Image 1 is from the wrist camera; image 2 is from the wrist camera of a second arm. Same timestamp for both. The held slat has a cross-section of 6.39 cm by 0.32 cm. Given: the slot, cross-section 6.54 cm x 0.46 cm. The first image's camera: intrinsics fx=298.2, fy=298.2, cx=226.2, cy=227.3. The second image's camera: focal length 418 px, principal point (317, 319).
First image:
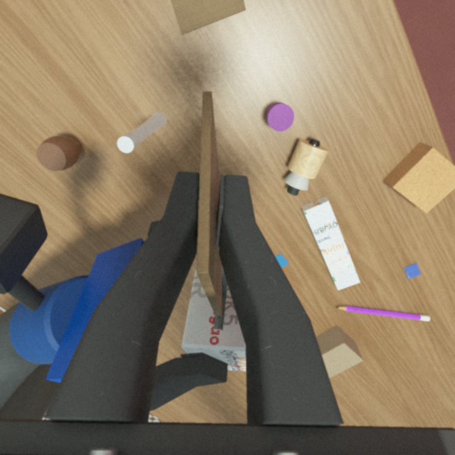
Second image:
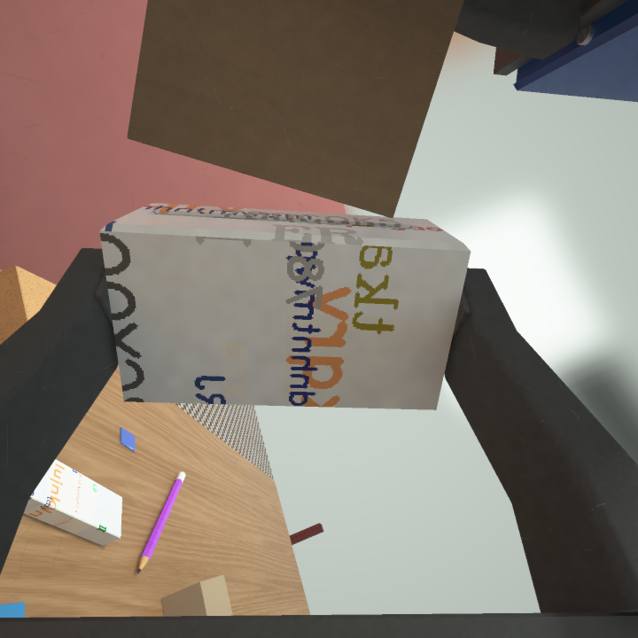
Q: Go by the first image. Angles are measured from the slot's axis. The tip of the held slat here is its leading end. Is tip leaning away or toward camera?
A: away
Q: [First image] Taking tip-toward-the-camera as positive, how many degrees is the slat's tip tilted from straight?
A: -14 degrees
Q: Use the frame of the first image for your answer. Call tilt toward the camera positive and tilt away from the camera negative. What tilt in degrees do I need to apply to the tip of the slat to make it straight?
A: +14°
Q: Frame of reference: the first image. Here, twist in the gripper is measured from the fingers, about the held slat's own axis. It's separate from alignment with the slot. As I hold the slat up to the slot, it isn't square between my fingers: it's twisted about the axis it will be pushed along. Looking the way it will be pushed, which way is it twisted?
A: Counterclockwise
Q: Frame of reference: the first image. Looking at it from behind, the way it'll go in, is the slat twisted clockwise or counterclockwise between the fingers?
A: counterclockwise
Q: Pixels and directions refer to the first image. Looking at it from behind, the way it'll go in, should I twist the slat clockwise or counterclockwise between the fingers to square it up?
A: clockwise
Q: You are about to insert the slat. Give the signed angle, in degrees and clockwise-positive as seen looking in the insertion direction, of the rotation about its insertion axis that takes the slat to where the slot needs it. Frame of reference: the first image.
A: +5°
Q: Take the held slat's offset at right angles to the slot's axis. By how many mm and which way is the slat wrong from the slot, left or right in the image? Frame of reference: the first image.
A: 0.9 mm left
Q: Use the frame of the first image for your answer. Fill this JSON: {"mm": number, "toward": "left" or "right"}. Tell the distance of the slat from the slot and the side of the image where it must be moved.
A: {"mm": 0.9, "toward": "right"}
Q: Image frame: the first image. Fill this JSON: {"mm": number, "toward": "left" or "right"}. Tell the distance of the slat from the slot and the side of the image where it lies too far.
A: {"mm": 0.9, "toward": "left"}
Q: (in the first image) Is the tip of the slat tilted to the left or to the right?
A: The tip is tilted to the left.
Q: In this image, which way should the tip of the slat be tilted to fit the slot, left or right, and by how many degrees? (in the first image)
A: Right, 2 degrees
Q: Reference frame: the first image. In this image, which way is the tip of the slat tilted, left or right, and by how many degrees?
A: Left, 2 degrees
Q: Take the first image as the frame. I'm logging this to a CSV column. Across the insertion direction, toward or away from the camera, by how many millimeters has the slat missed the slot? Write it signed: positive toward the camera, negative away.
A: -4.7
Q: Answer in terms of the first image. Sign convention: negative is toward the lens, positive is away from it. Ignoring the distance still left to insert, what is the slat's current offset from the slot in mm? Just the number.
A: 4.7
